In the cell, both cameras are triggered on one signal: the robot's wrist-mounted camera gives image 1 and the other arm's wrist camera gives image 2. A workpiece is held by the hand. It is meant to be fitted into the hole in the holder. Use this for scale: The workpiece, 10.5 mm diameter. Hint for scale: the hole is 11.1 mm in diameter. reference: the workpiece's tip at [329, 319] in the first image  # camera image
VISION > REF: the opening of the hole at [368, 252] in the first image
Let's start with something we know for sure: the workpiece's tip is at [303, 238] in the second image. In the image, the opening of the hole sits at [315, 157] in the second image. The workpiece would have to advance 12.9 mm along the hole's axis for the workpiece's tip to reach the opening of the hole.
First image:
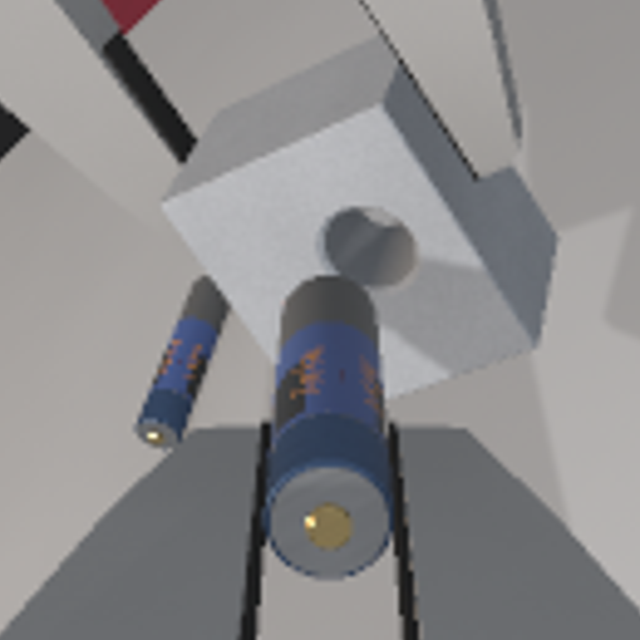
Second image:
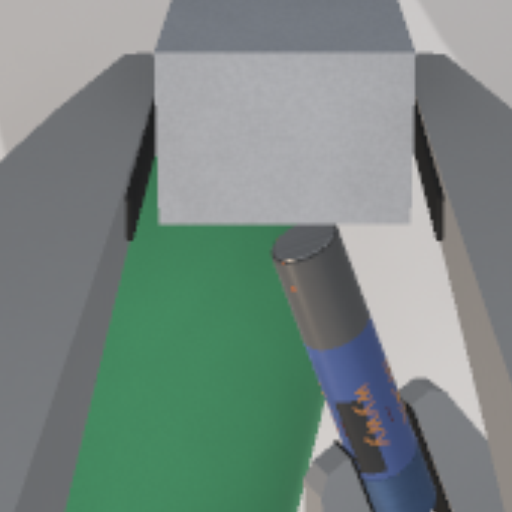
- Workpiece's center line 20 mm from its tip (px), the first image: [329, 396]
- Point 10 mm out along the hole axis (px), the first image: [349, 302]
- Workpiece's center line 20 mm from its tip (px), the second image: [349, 361]
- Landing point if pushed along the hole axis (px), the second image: [303, 159]
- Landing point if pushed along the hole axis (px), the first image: [355, 253]

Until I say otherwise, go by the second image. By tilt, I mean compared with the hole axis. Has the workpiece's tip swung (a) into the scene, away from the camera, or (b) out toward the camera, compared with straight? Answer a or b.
a

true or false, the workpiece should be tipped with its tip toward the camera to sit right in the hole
true

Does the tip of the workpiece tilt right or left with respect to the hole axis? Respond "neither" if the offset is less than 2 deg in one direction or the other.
Left

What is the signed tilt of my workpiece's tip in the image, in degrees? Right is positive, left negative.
-20°

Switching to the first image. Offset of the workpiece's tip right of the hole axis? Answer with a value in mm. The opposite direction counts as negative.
-1.4

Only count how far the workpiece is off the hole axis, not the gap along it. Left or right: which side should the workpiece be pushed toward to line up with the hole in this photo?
right
